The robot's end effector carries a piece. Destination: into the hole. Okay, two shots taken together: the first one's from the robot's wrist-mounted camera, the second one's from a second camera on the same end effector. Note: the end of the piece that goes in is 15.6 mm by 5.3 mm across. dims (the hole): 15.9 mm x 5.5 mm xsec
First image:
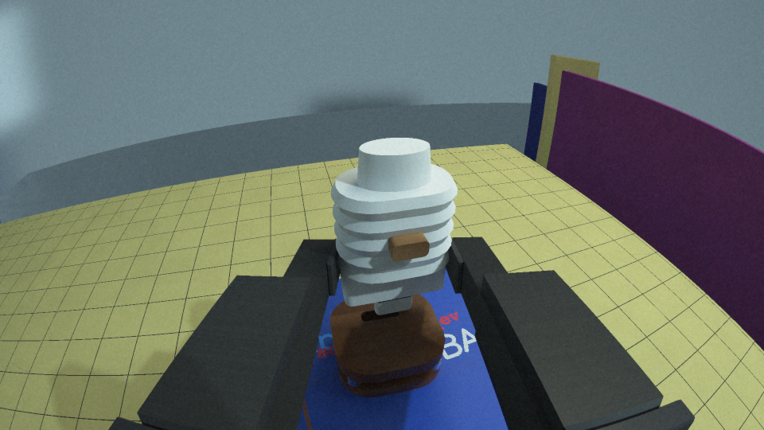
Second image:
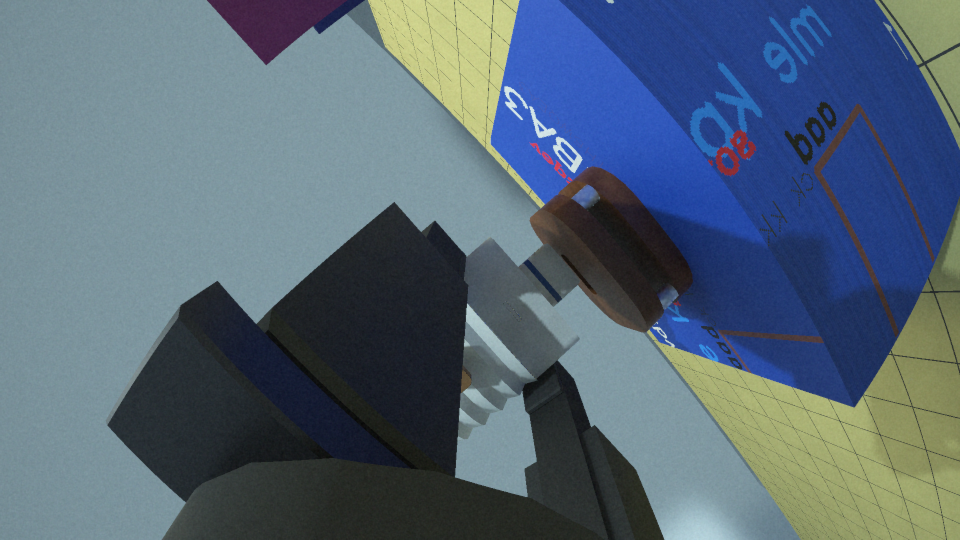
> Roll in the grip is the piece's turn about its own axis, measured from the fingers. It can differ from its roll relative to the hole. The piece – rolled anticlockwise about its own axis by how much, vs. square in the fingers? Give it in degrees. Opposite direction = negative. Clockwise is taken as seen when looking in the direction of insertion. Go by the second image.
13.9
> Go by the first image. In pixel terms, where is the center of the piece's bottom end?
(393, 308)
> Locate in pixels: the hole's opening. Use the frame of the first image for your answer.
(380, 314)
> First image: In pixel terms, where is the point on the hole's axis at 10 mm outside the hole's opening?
(379, 297)
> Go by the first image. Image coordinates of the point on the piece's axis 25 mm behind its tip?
(393, 261)
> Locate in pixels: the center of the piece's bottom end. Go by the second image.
(562, 262)
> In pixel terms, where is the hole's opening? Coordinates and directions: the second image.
(579, 274)
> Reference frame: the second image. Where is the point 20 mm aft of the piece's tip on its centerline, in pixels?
(512, 307)
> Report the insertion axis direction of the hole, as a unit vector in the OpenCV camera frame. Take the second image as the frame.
[0.75, -0.66, 0.04]
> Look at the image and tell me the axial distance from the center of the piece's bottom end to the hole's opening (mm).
1.1
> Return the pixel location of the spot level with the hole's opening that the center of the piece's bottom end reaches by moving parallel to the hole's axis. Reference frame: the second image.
(565, 260)
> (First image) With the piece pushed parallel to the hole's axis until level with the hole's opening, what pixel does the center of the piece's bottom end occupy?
(392, 309)
